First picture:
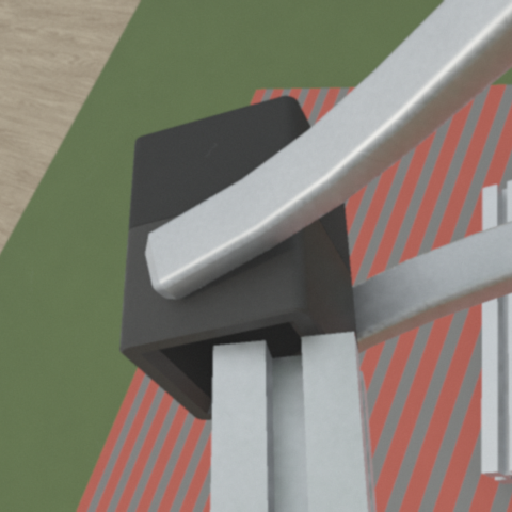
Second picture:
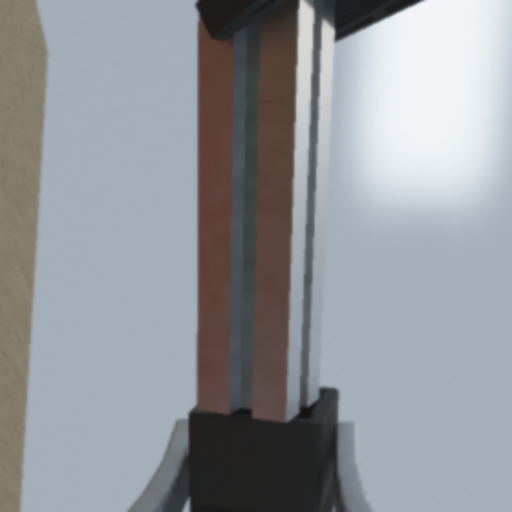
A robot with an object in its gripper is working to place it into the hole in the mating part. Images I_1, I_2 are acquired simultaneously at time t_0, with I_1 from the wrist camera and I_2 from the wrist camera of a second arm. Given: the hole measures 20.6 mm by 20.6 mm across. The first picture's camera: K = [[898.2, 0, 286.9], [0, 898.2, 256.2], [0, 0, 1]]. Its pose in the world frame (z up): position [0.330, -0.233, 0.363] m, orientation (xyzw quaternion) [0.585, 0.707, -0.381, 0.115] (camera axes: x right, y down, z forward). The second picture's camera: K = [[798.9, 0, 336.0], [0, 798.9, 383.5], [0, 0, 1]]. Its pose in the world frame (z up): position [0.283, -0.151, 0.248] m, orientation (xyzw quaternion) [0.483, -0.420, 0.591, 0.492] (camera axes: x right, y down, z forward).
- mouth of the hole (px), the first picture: (246, 371)
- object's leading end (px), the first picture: (294, 369)
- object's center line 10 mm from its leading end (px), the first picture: (296, 432)
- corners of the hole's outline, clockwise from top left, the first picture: (154, 356), (286, 328), (331, 386), (212, 409)
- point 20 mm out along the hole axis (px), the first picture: (248, 500)
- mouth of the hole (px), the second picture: (268, 399)
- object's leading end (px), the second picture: (259, 404)
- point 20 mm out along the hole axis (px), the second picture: (270, 312)
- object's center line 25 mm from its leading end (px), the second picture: (262, 289)
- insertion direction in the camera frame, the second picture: [-0.05, 0.96, 0.26]
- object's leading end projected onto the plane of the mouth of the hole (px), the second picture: (259, 408)
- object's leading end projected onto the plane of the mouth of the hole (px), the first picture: (293, 363)
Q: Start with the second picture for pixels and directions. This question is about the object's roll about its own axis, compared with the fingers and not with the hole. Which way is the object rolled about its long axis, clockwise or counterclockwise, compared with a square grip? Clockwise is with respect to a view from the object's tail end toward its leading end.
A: counterclockwise
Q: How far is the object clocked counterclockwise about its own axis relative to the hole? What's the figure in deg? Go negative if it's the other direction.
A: -11
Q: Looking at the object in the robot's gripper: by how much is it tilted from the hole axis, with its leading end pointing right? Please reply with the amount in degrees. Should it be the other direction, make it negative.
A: 0
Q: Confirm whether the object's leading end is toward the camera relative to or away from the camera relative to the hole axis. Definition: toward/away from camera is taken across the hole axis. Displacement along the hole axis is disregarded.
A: toward
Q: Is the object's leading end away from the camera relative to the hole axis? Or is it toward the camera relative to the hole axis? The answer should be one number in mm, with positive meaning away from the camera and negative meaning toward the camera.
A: -7.3
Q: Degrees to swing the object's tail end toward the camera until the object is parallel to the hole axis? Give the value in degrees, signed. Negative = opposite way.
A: 1
